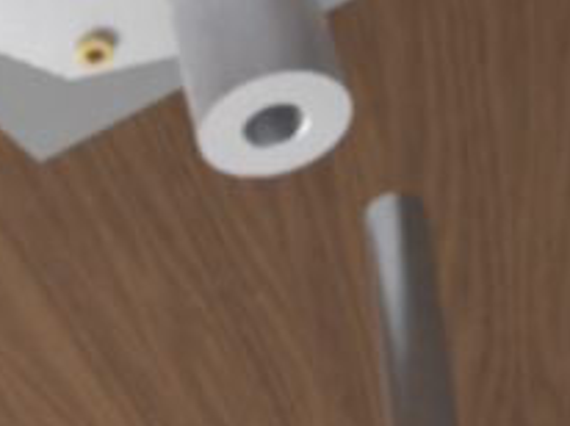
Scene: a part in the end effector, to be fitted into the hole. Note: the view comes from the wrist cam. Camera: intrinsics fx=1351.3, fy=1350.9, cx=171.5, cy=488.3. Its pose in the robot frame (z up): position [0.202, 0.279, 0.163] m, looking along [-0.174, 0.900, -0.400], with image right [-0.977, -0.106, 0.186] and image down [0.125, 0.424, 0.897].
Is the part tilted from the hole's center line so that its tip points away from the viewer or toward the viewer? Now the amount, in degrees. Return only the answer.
12 deg away
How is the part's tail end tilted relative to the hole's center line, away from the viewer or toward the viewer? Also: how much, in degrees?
12 deg toward
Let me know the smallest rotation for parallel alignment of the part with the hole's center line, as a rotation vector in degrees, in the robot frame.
[-8, -12, 0]
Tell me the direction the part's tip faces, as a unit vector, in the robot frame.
[-0.20, 0.14, -0.97]
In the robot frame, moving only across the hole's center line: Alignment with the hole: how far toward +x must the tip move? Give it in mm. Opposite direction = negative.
9.8
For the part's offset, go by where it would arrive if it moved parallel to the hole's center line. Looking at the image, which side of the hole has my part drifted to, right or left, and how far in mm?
Right, 10.7 mm
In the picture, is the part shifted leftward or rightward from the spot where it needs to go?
It's shifted rightward.
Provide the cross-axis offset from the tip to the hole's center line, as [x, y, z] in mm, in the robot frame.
[9.8, 4.4, 0.0]
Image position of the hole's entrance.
(275, 126)
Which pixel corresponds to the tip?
(395, 209)
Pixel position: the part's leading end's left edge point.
(372, 214)
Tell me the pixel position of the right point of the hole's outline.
(305, 116)
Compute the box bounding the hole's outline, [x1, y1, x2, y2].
[244, 104, 306, 147]
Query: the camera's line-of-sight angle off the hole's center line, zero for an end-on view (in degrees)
53
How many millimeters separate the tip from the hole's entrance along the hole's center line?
16.8 mm
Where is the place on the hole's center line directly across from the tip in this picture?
(306, 240)
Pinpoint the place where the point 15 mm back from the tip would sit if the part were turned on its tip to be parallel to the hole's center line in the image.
(429, 319)
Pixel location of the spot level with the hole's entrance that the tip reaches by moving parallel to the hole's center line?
(360, 95)
